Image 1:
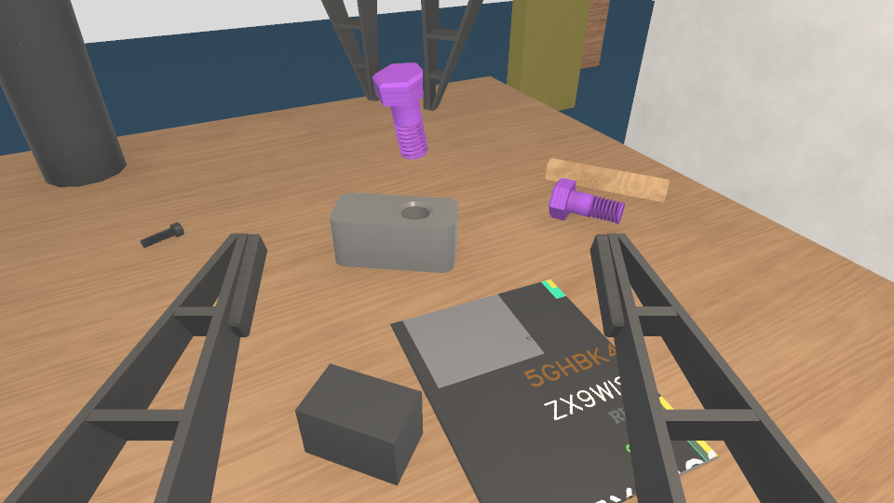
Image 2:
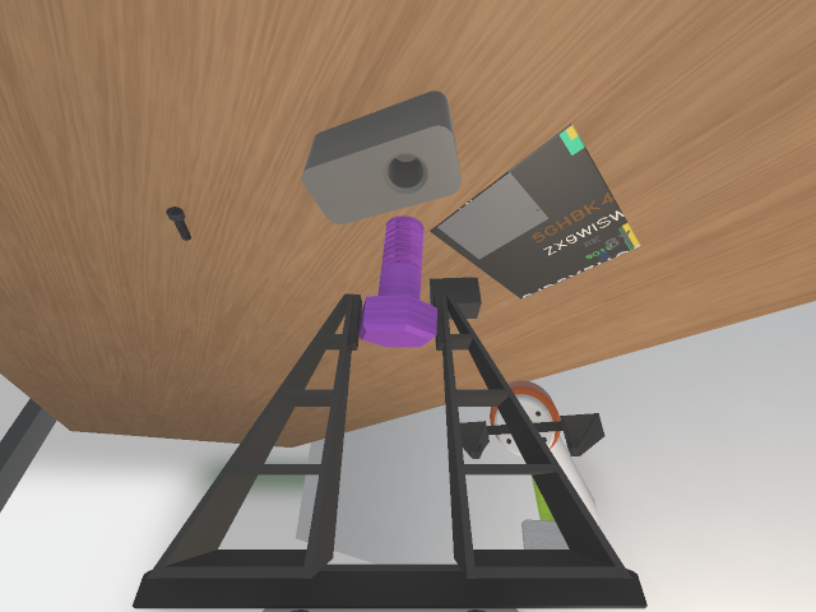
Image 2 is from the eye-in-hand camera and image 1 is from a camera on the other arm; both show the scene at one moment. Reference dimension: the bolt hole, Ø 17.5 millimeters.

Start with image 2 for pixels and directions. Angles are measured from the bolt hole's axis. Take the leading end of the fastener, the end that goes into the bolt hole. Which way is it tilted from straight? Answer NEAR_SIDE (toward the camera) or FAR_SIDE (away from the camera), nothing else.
NEAR_SIDE

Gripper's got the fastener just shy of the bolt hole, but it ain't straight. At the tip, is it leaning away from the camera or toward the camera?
Toward
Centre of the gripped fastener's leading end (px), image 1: x=414, y=152
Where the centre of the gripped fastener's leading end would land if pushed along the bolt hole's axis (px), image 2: x=405, y=172
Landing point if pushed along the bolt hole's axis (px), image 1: x=416, y=209
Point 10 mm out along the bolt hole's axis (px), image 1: x=414, y=195
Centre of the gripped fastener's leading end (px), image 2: x=405, y=227
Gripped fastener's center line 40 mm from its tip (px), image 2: x=397, y=320

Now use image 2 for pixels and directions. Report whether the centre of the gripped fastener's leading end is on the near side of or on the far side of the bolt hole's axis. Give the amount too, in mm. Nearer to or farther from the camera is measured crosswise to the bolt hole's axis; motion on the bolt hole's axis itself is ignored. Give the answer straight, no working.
Near side, 1.3 mm
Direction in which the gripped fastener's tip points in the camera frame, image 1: [0.13, 0.71, 0.69]
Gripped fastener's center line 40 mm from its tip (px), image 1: x=401, y=86
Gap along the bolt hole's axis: 37.5 mm
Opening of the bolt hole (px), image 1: x=415, y=210
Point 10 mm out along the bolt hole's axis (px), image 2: x=405, y=187
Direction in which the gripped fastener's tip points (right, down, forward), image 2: [0.07, -0.93, 0.36]
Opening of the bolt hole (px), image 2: x=405, y=174

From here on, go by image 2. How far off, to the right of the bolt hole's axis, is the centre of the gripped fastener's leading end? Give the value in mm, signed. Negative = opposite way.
-0.1
